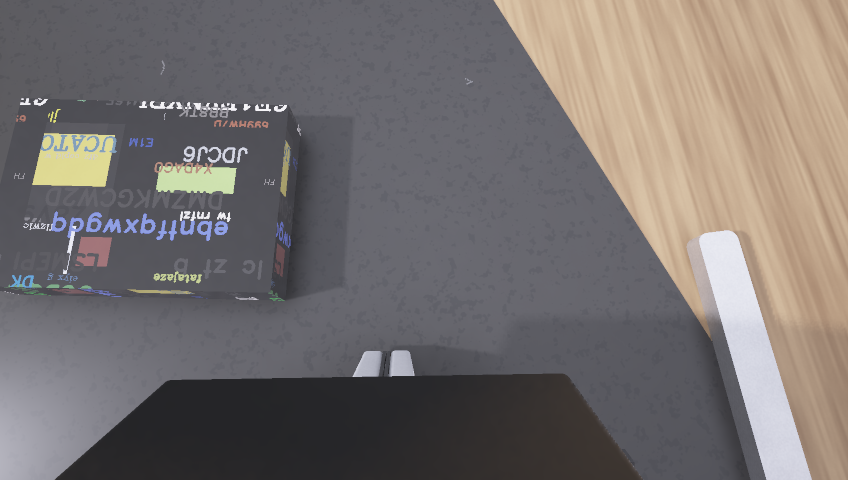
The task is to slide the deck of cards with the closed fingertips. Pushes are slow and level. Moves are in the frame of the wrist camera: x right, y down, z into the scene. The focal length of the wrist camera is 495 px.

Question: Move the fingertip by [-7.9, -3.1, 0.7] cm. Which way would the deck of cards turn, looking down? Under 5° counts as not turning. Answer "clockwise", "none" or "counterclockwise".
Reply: none

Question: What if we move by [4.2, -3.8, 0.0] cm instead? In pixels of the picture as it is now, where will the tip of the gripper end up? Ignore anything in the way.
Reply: [507, 262]
